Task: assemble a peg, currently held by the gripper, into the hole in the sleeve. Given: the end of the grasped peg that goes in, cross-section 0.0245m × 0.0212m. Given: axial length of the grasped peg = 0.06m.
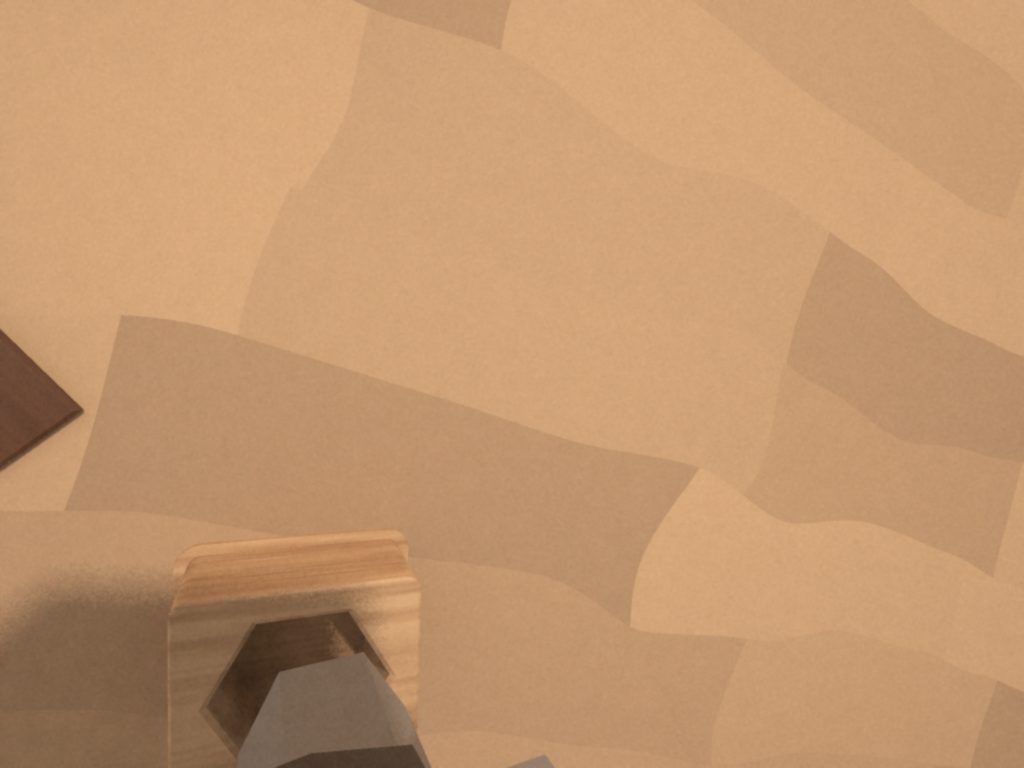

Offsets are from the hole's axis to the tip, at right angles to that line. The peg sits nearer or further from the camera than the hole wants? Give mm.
Further, 2 mm.
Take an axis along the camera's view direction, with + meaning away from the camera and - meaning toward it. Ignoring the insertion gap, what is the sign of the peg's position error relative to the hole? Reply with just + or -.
+
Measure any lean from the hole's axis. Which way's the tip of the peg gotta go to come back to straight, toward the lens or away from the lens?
Toward
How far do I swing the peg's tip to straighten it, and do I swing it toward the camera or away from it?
3°, toward the camera
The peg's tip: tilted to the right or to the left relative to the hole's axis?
left
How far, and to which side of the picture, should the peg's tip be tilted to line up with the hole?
2° to the right
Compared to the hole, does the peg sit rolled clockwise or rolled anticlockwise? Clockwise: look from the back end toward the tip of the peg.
anticlockwise
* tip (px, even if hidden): (325,725)
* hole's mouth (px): (303,692)
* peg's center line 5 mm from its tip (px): (329,744)
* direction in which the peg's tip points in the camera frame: [-0.40, -0.03, 0.92]
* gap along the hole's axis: 7 mm
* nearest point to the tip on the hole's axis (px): (305,719)
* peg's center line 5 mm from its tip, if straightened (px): (328,746)
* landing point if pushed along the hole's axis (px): (322,698)
